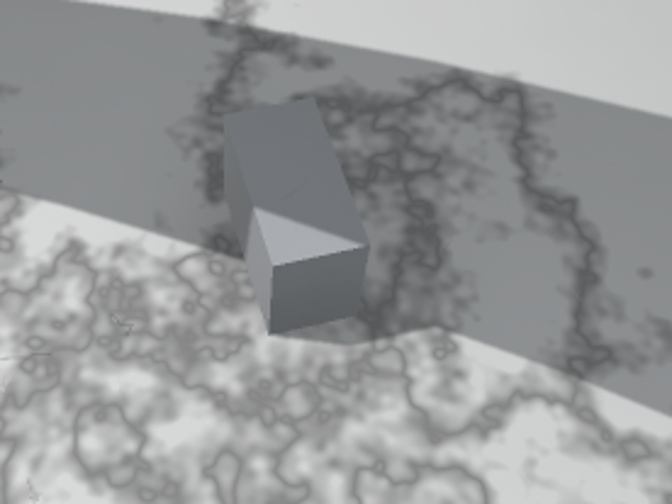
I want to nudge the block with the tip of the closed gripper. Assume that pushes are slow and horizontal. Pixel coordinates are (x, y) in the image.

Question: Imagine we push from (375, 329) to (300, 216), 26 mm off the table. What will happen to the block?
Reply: It slides along with almost no turn.
